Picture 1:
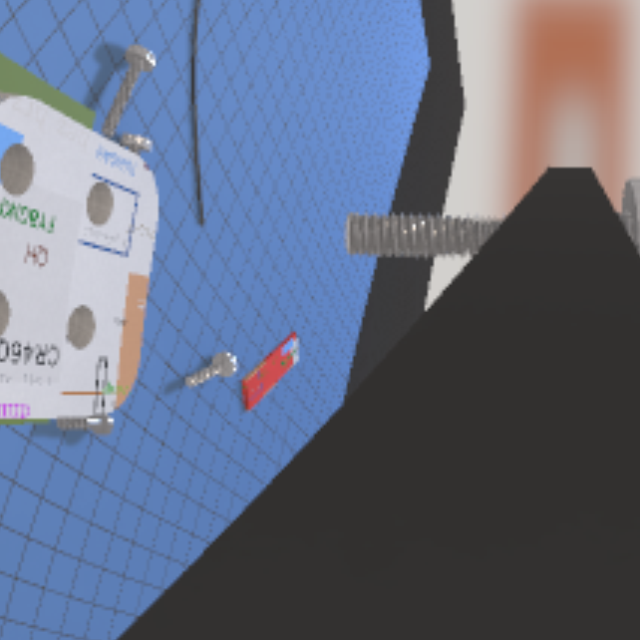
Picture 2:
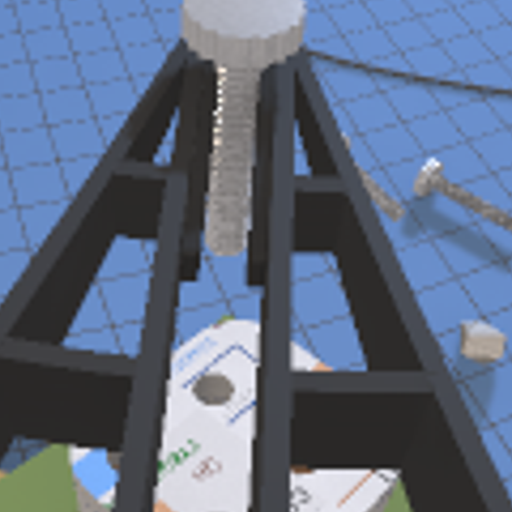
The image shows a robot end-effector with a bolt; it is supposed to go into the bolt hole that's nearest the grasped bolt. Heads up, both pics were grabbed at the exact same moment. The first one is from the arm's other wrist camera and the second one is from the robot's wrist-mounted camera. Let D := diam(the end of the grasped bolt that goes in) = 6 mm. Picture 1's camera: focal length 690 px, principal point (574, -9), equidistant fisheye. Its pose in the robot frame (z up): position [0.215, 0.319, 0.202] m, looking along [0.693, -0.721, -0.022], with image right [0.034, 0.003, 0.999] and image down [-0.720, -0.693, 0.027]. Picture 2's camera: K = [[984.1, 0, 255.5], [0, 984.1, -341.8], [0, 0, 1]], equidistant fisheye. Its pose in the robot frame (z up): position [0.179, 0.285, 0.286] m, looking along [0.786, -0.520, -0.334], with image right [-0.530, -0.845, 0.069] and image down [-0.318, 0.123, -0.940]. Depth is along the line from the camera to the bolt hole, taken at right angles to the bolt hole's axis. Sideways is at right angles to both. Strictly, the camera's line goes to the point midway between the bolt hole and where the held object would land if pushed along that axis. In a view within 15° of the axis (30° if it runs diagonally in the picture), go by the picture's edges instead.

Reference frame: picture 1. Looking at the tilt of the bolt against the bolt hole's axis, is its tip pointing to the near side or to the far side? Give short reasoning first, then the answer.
If it were straight, the bolt would be seen about 71° from end-on
It's seen about 76° from end-on
Its tail end leans 76 - 71 = 5° to the far side, so its tip points to the near side
Final answer: Near side
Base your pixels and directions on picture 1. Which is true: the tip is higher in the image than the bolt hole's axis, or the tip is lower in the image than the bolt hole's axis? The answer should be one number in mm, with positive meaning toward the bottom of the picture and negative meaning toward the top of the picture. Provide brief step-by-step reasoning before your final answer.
Tip at (349, 233), bolt hole at (100, 204)
Gap along the axis ≈ 40.3 mm
Pushed straight in, it lands at (110, 195)
Its miss has a component of 10.3 px toward the top of the picture
Scale that way ≈ 6.54 px/mm
Offset = 10.3 / 6.54 = 1.6 mm
Final answer: -1.6
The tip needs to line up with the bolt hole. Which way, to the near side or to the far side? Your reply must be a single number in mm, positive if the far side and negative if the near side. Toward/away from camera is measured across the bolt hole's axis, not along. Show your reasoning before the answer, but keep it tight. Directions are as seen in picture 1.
Picture 1: tip at (349, 233), bolt hole at (100, 204)
Picture 2: tip at (226, 242), bolt hole at (213, 389)
Let g be the gap along the axis, d the offset away from picture 1's camera, and s the offset downward in picture 1
s ≈ -1.6 mm
In picture 1 it looks 32.7 mm out along the axis: 0.77 g + 0.63 d + 0.01 s = 32.7
In picture 2 it looks 0.0 mm across the axis (right is positive): 0.55 d + 0.83 s = 0.0
Solving: g = 40.5 mm, d = 2.4 mm
Final answer: -2.4
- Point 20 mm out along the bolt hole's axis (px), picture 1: (208, 225)
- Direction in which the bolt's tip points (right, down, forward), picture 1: [-1.00, 0.00, -0.09]
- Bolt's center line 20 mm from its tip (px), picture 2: (234, 138)
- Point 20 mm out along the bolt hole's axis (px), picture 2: (218, 331)
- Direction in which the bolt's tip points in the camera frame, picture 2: [-0.07, 0.97, 0.22]
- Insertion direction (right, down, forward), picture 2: [-0.07, 0.94, 0.33]
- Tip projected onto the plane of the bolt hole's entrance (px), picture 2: (214, 375)
